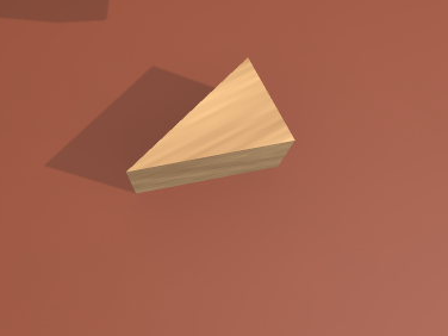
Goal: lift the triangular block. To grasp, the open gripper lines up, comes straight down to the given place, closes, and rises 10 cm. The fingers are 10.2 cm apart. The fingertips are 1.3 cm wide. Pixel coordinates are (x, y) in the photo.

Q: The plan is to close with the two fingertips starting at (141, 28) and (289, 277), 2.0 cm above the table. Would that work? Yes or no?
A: Yes
